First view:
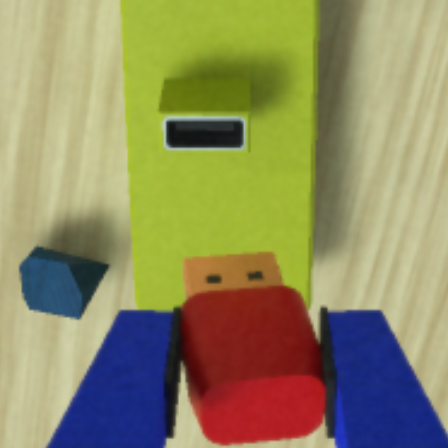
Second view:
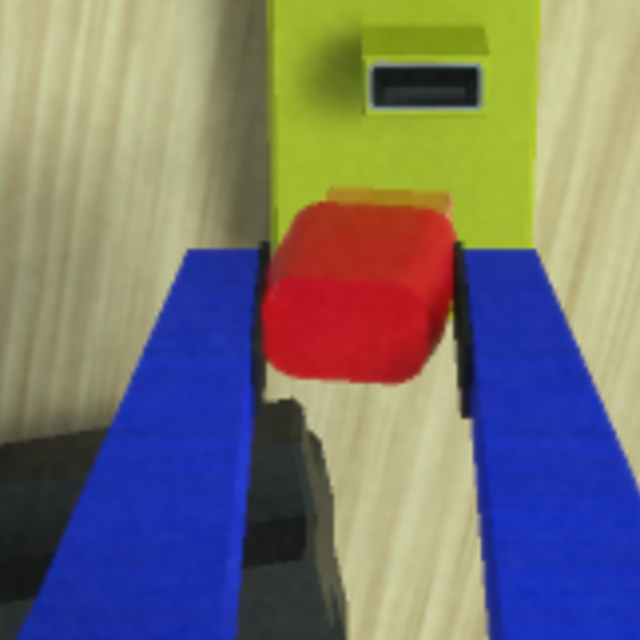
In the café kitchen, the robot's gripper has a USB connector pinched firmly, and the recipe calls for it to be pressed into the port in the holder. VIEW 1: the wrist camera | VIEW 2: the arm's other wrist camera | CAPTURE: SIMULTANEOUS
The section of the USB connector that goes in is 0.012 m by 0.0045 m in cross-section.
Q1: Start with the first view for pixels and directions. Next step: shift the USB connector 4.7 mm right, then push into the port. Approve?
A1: Not yet. That move goes the wrong way. Tilt the USB connector's back end 8 degrees left, pivoting on its tip. Shift the USB connector 4.7 mm left. Then push it straight in.
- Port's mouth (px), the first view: (204, 133)
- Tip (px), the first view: (228, 268)
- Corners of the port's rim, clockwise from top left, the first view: (165, 119), (242, 119), (242, 147), (166, 147)
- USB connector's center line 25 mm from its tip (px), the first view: (257, 387)
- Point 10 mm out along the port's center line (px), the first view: (202, 161)
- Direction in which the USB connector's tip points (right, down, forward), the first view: [-0.15, -0.31, 0.94]
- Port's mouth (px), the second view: (425, 86)
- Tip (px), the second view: (391, 210)
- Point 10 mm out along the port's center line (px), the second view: (428, 112)
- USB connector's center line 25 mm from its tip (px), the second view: (352, 311)
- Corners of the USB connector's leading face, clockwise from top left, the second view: (329, 185), (453, 191), (452, 235), (330, 228)
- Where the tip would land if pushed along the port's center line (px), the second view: (385, 87)
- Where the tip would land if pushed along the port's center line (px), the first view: (233, 133)

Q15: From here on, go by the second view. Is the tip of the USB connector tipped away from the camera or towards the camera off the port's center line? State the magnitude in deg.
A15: Away, 1 degree
